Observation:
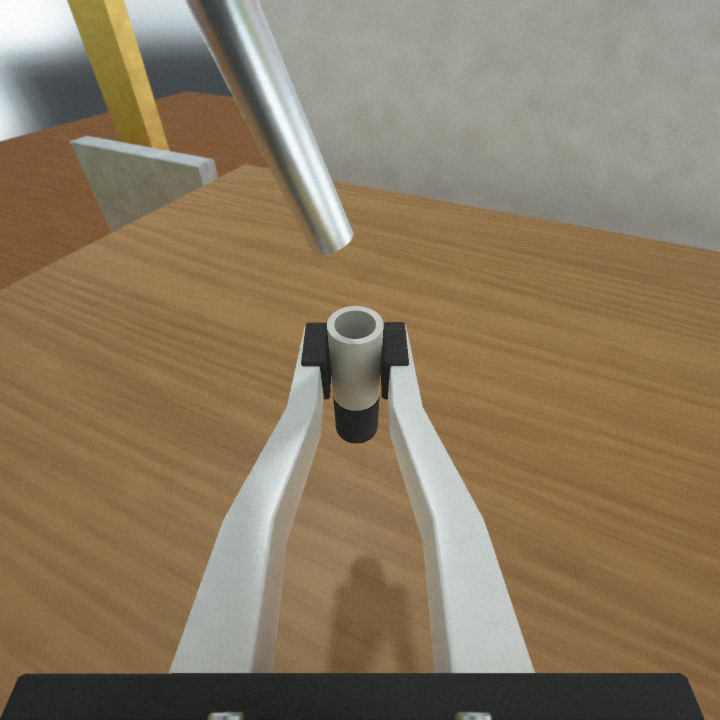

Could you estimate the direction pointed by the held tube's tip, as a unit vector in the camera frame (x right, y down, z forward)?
[0.34, 0.66, 0.66]
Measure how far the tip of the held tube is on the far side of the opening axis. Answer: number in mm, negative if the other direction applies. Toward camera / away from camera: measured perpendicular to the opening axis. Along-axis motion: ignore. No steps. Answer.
-0.1
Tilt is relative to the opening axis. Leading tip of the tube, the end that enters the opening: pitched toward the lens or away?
Toward the lens
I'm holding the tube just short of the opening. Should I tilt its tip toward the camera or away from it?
Away from the camera.
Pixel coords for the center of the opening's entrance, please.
(355, 324)
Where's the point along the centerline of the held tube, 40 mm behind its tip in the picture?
(238, 36)
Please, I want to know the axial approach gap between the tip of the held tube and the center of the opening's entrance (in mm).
26.5 mm
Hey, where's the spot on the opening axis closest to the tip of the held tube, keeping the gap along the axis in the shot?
(353, 240)
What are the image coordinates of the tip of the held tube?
(331, 241)
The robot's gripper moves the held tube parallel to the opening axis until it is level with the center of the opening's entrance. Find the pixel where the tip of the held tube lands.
(337, 325)
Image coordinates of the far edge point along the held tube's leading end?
(332, 230)
